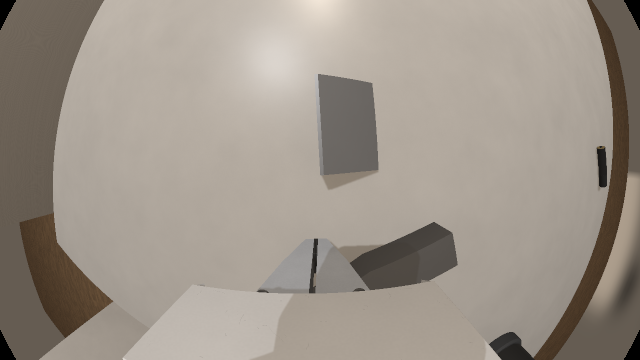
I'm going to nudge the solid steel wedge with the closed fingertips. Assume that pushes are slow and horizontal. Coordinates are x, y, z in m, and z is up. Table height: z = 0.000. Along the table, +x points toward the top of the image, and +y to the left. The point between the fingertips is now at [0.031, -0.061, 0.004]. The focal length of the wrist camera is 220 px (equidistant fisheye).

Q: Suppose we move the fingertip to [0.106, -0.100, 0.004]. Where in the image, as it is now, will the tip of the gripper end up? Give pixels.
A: [376, 137]

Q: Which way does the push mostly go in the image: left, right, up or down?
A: up

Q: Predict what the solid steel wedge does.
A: It slides, and turns counterclockwise by about 25° (seen from above).

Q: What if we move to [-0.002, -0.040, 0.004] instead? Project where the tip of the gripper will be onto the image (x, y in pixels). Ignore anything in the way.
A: [289, 286]

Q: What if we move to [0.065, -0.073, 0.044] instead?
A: [341, 214]

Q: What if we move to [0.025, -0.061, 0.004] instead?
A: [316, 255]

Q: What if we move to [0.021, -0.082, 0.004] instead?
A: [347, 260]

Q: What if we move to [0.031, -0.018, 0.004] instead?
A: [256, 245]
